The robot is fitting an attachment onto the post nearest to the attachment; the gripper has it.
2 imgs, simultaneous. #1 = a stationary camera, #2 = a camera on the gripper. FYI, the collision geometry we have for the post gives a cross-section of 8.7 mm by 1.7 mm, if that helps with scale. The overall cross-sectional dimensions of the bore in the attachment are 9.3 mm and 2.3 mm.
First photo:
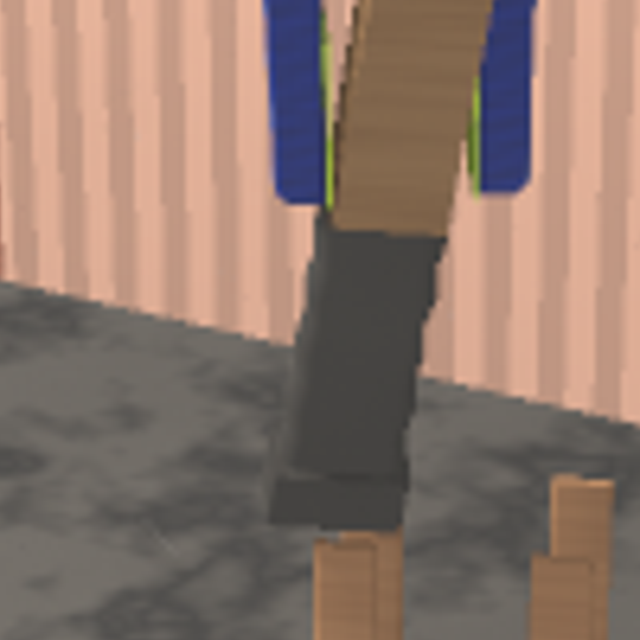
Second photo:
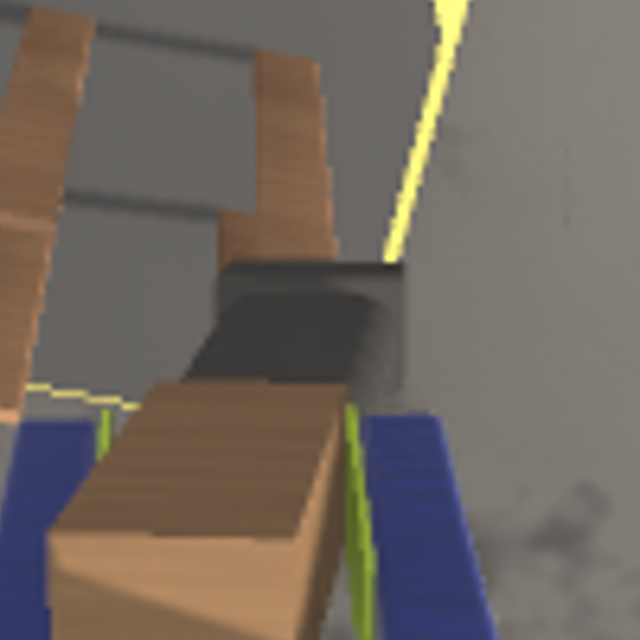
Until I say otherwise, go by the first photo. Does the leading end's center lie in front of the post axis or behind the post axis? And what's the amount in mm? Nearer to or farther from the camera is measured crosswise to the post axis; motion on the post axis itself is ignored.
2 mm behind
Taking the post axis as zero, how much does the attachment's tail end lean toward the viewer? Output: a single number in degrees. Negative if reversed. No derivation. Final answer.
15.2
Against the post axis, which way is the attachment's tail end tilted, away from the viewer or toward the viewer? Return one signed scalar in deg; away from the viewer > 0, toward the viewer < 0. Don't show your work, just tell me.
-15.2
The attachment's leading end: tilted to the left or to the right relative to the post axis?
Left
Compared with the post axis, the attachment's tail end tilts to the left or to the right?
Right
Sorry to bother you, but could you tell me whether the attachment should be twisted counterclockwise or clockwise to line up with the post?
Clockwise
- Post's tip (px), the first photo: (345, 543)
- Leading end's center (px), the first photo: (330, 502)
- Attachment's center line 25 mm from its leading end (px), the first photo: (355, 366)
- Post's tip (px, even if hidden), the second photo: (297, 274)
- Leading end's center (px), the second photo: (316, 316)
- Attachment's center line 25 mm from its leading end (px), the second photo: (290, 372)
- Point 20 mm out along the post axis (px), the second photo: (301, 365)
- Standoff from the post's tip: 5 mm
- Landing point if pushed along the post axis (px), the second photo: (315, 293)
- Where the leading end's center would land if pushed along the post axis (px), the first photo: (331, 536)
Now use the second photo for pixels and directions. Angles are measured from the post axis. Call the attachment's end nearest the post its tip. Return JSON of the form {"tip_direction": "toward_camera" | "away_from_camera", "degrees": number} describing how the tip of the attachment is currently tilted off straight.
{"tip_direction": "away_from_camera", "degrees": 15.9}
